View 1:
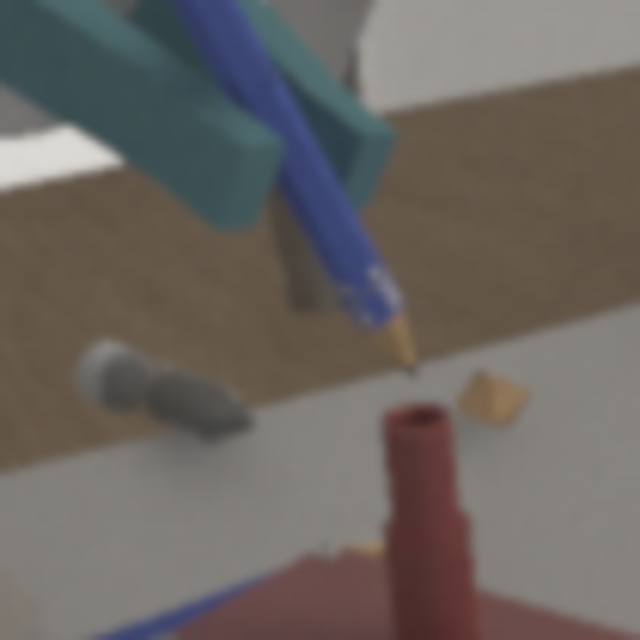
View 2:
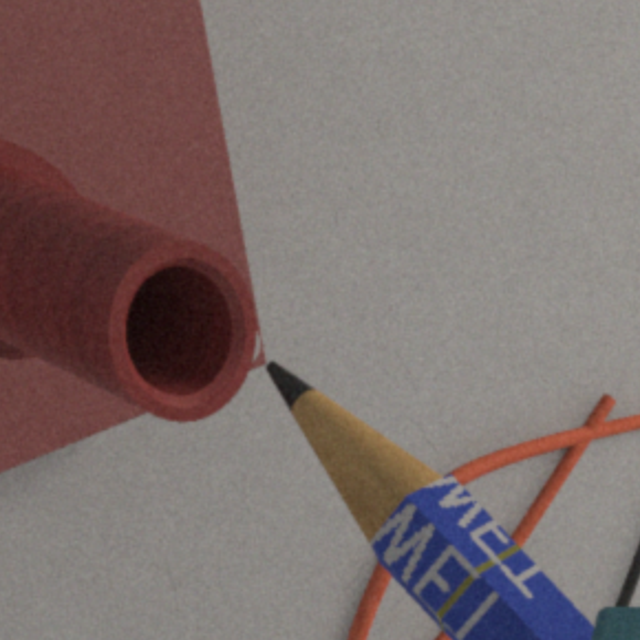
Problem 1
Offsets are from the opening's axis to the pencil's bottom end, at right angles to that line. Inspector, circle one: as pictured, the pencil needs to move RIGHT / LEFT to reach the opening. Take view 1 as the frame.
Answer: Left

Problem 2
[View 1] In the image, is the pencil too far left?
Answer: No

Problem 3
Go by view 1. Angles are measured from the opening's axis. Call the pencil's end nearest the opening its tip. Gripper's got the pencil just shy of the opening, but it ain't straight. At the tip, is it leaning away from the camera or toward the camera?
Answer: Away

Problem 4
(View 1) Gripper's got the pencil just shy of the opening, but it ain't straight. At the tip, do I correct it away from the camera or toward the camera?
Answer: Toward

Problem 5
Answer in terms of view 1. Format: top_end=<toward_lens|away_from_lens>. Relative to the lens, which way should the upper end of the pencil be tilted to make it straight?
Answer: top_end=away_from_lens

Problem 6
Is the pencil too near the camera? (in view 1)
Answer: Yes

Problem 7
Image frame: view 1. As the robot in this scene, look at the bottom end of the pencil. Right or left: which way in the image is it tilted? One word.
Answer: right

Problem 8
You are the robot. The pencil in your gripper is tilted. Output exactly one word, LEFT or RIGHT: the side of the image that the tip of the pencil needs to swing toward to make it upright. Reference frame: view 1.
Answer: LEFT

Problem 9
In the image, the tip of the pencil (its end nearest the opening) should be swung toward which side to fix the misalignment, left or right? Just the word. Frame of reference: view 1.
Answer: left
